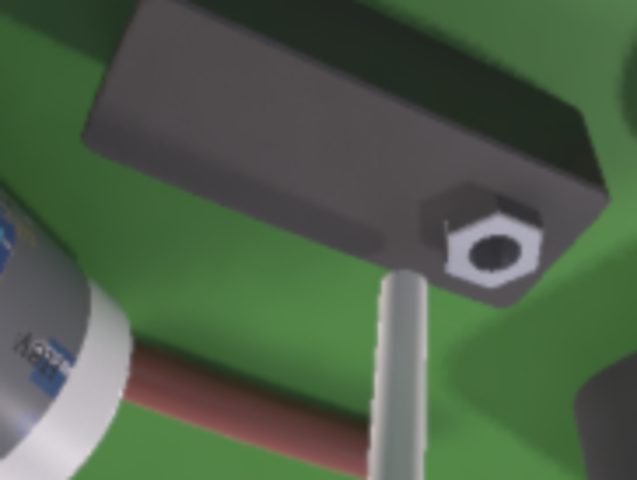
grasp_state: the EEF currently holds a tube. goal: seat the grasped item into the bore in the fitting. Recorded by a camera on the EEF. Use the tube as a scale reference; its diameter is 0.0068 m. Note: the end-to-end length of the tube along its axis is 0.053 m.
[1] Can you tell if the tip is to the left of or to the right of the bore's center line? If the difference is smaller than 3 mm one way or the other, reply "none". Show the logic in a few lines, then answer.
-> Tip at (404, 286), bore at (494, 253)
Gap along the axis ≈ 1.4 mm
Pushed straight in, it lands at (403, 279)
Its miss has a component of 93.5 px left
Scale that way ≈ 6.76 px/mm
Offset = 93.5 / 6.76 = 13.8 mm
Answer: Left
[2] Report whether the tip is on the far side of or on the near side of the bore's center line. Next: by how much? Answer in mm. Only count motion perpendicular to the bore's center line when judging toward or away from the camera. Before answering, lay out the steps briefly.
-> Tip at (404, 286), bore at (494, 253)
Gap along the axis ≈ 1.4 mm
Pushed straight in, it lands at (403, 279)
Its miss has a component of 14.6 px to the far side
Scale that way ≈ 4.58 px/mm
Offset = 14.6 / 4.58 = 3.2 mm
Answer: Far side, 3.2 mm
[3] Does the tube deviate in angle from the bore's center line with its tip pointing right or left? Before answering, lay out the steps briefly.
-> Tip at (404, 286)
30 mm back along its center line: (397, 454)
If it were straight, that would be at (415, 457)
The difference has a component of 17.8 px left
At about 7.94 px/mm, that's 17.8 / 7.94 = 2.2 mm
Its tail end leans asin(2.2 / 30) = 4° that way, so its tip points right
Answer: Right
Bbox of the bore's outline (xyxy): [467, 234, 521, 272]
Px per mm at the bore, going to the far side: 4.7
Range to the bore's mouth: 13.6 cm
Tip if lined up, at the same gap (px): (496, 260)
